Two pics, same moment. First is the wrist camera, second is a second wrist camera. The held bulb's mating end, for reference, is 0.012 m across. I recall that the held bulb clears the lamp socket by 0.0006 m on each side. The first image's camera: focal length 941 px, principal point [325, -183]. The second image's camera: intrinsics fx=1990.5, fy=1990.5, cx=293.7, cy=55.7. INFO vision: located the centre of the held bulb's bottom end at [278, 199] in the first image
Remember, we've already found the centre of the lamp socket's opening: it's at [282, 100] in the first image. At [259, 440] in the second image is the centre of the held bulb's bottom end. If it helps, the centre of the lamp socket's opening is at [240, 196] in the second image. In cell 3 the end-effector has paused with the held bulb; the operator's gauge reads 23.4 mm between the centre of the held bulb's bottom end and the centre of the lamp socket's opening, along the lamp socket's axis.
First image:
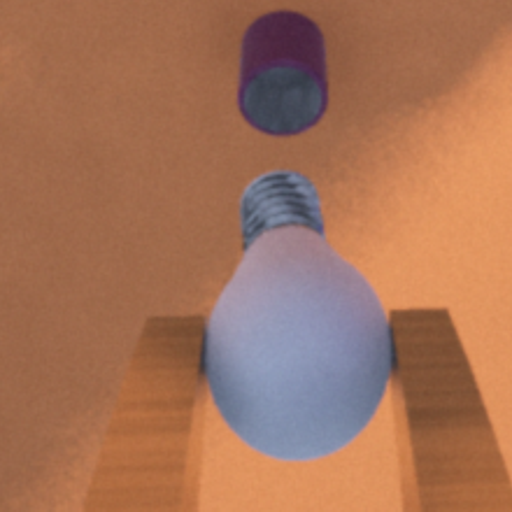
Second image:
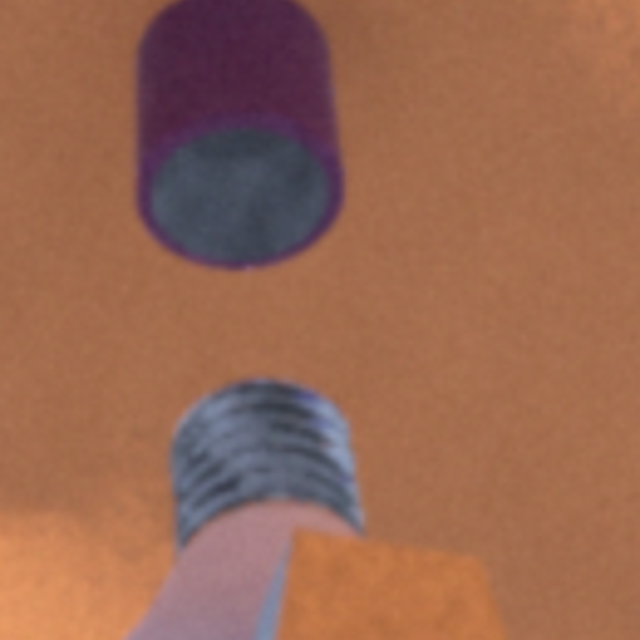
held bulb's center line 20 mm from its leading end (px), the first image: [293, 308]
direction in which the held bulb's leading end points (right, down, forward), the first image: [-0.14, -0.33, 0.93]
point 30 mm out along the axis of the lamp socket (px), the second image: [258, 514]
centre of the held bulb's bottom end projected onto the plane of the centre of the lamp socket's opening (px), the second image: [245, 202]
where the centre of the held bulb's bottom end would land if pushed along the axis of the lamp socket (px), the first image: [280, 102]

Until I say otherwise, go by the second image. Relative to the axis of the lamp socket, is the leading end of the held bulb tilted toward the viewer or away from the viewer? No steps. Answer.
away

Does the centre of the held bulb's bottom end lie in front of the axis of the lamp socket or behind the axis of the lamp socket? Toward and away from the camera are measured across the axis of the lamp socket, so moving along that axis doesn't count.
behind

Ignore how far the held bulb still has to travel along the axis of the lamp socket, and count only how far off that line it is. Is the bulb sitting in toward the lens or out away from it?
out

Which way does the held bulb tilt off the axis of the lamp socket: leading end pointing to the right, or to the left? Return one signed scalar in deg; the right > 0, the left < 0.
-2

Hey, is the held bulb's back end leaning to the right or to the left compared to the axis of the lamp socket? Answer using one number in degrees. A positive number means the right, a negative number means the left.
2
